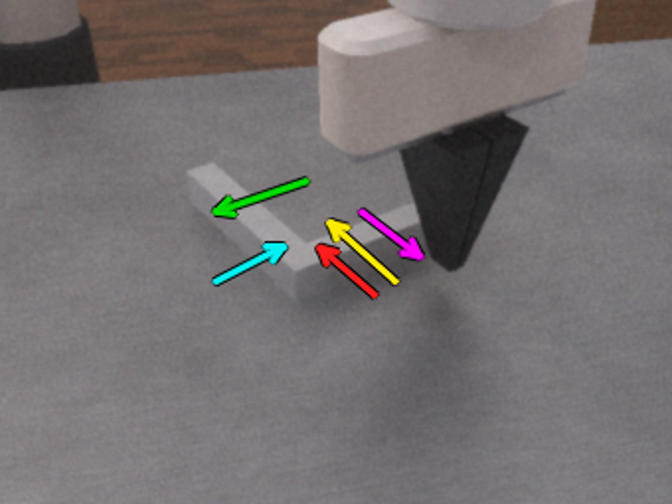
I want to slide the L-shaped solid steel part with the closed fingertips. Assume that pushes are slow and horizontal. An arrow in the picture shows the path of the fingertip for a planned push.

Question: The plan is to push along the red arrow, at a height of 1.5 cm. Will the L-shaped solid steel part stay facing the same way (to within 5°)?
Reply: Yes.
